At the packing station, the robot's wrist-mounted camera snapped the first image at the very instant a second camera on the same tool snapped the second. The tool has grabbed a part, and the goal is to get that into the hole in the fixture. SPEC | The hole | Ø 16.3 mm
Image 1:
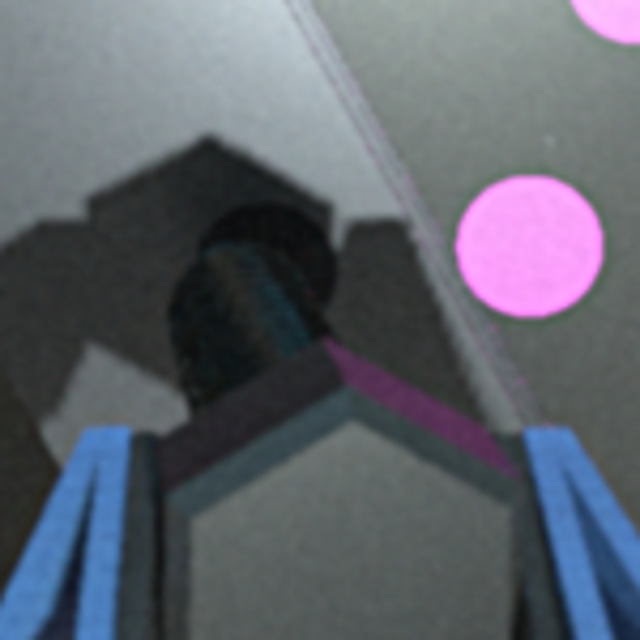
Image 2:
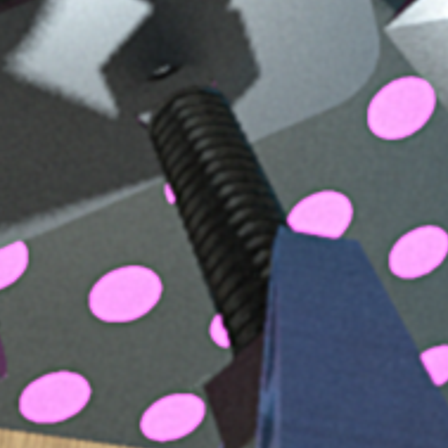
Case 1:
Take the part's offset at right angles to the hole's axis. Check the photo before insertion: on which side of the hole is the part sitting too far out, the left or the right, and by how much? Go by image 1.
The left, 3.1 mm
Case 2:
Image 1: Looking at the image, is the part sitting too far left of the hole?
Yes
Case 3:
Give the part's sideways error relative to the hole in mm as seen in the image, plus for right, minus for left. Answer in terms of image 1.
-3.1 mm
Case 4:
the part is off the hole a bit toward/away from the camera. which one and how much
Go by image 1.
away, 0.8 mm
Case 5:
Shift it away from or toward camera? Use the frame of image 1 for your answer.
Toward
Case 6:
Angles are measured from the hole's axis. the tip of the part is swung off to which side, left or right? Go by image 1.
left
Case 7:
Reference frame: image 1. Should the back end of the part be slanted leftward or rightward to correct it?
It should be slanted leftward.
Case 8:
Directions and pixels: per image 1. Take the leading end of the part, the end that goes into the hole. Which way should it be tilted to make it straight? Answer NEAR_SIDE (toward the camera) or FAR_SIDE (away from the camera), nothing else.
NEAR_SIDE
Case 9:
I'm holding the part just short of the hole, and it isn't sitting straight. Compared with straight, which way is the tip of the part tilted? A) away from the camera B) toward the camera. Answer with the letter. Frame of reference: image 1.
A
